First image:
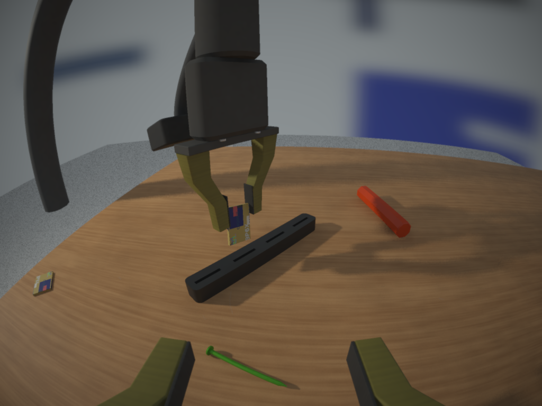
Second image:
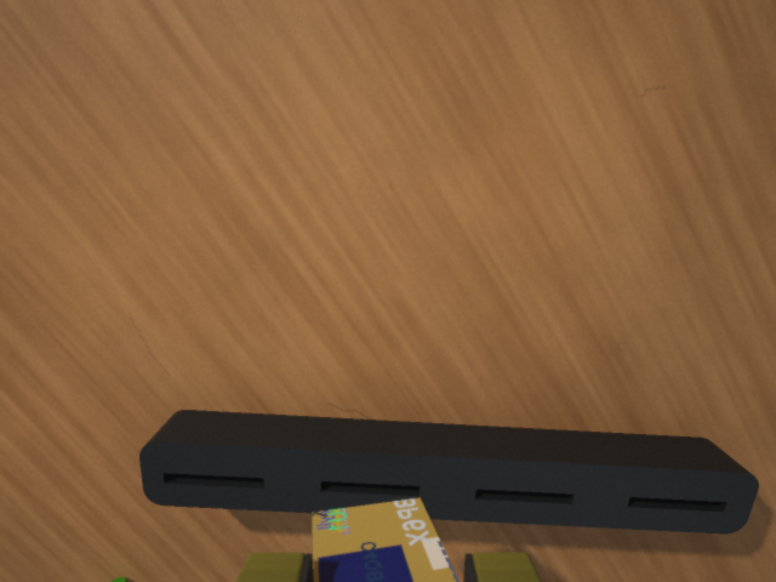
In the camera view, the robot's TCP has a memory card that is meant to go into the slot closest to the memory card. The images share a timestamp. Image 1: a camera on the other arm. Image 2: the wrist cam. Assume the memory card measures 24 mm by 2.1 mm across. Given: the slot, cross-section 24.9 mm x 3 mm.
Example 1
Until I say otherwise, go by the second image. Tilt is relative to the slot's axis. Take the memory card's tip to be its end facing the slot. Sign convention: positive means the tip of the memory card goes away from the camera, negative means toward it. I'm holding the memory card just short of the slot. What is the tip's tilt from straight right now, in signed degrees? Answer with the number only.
11

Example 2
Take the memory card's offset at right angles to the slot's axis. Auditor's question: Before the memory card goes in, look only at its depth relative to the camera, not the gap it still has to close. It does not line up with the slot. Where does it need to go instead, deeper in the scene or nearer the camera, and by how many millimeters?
Deeper in the scene, 4.7 mm

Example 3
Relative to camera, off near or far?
Near

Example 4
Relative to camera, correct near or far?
Far

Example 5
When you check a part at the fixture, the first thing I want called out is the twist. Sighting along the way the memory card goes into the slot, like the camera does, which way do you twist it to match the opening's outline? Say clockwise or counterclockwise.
clockwise

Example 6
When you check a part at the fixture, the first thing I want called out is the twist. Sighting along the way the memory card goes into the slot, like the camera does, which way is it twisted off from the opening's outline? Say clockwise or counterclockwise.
counterclockwise

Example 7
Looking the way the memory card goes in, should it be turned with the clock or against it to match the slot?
With it

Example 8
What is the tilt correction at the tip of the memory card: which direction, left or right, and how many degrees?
Right, 11°

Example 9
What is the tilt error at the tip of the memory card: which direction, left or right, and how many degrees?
Left, 11°

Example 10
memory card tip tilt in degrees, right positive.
-11
